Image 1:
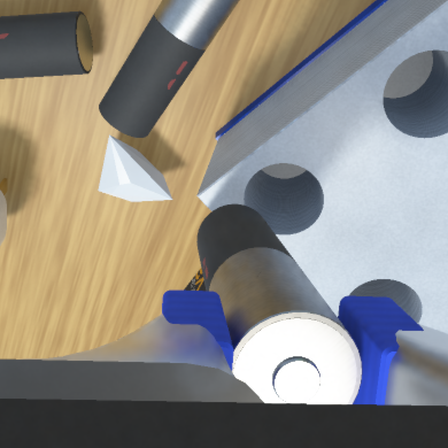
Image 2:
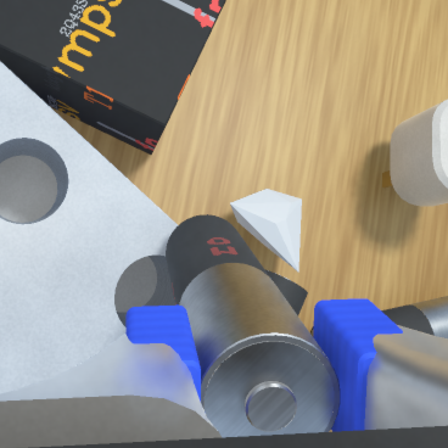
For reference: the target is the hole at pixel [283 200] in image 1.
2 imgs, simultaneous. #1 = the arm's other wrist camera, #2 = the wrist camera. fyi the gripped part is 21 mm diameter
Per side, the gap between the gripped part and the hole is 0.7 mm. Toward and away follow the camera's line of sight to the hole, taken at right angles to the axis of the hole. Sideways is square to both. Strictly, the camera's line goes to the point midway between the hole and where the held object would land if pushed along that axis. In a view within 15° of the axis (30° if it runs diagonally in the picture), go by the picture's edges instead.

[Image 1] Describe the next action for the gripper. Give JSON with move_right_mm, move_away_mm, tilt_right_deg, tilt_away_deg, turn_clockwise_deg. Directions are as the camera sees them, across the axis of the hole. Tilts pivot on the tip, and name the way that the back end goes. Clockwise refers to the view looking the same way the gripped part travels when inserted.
{"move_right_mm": 12.8, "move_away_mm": -11.5, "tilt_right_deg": -12, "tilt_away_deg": 14, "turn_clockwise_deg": 0}
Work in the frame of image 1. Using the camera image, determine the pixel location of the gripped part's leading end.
(233, 239)
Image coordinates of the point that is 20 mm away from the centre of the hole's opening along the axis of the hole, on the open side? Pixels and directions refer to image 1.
(283, 234)
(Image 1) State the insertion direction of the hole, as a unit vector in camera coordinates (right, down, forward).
[0.15, -0.37, 0.92]
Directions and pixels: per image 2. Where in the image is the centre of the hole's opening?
(155, 296)
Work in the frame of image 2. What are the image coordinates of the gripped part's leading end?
(204, 252)
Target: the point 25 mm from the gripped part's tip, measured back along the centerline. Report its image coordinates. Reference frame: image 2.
(219, 286)
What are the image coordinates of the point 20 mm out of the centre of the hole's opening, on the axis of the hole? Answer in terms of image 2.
(175, 308)
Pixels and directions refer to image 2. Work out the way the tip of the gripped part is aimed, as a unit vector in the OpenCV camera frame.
[-0.07, -0.16, 0.98]
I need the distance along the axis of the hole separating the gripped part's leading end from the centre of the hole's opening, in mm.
6 mm
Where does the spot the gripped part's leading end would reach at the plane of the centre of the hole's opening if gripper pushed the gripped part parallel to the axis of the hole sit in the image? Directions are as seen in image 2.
(197, 250)
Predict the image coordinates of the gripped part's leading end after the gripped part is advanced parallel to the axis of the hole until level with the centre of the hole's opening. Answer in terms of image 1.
(235, 230)
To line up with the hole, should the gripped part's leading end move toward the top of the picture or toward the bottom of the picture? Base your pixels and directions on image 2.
Down
